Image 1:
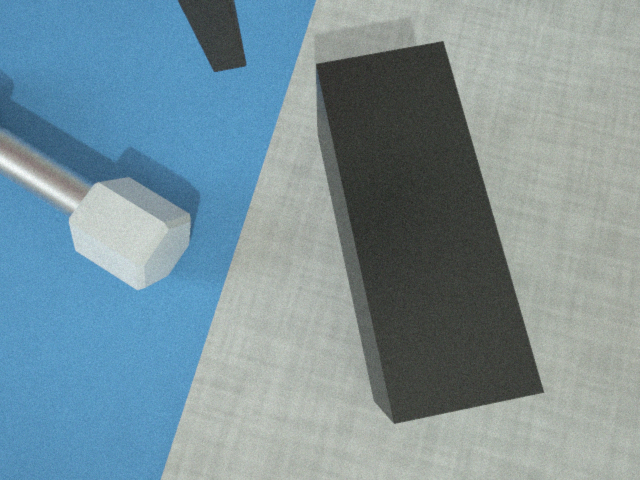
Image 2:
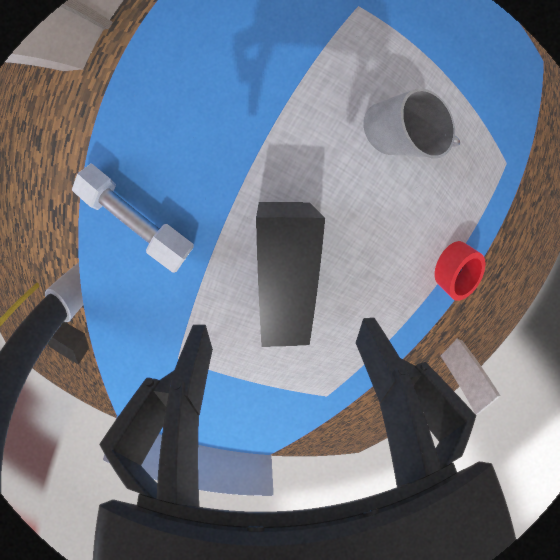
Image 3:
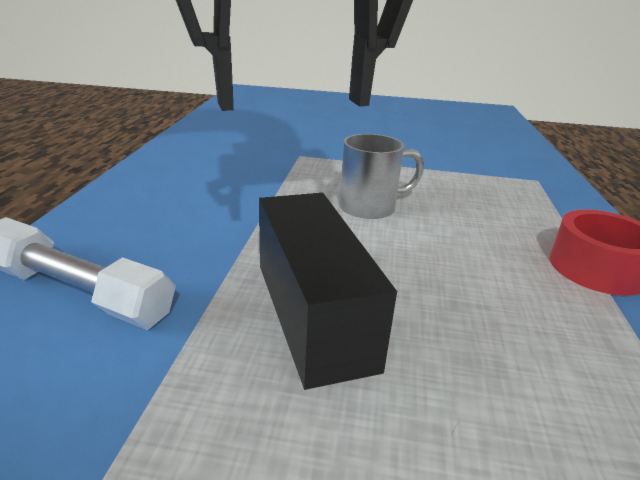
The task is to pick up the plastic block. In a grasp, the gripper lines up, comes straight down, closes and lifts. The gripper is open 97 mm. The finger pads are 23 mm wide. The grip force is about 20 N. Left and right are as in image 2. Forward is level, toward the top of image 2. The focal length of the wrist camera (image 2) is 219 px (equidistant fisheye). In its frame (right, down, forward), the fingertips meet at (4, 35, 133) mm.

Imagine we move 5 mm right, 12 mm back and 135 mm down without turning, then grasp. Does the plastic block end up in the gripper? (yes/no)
yes

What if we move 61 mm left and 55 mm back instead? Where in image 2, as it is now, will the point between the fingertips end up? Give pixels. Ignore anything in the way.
(209, 383)

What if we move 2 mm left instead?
(282, 336)

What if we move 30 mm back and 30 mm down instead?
(282, 336)

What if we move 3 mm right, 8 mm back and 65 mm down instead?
(283, 290)
